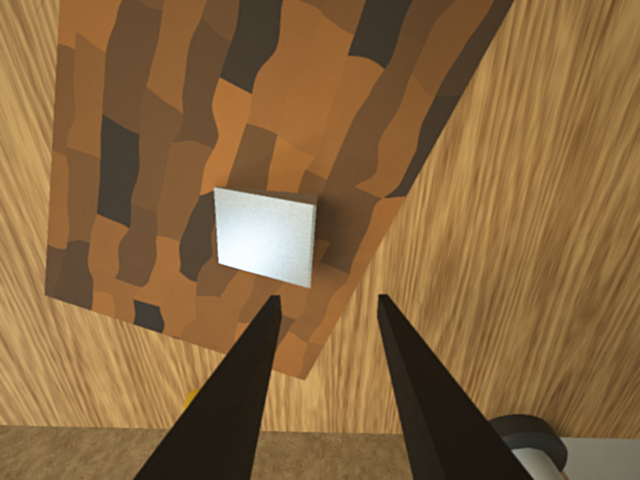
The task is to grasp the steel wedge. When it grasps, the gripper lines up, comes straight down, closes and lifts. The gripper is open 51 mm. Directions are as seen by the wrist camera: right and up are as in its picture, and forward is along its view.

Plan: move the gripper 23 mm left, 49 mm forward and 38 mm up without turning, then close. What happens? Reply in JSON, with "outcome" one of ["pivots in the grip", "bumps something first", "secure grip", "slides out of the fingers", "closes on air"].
{"outcome": "bumps something first"}

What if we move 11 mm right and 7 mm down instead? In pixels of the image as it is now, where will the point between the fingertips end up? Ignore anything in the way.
(349, 317)

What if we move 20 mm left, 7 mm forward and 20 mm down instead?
(292, 338)
